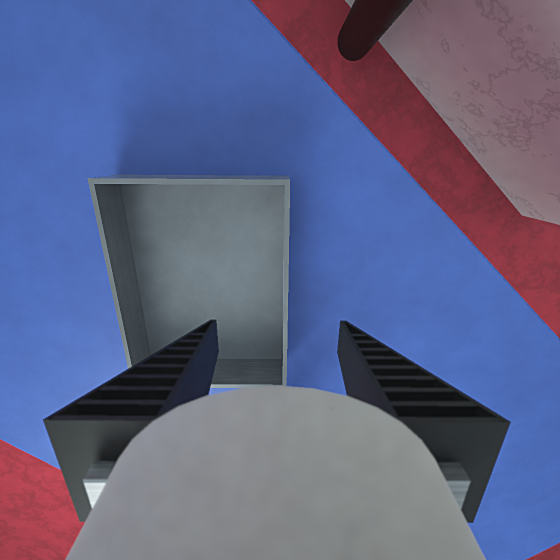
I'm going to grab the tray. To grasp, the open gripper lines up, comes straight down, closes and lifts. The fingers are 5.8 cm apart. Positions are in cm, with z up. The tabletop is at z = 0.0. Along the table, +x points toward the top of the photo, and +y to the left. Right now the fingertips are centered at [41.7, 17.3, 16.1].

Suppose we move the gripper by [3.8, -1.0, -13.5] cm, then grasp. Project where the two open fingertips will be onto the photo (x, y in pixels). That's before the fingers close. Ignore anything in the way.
[256, 209] and [325, 209]

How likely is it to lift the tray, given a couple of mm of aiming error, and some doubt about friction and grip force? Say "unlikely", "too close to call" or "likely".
likely
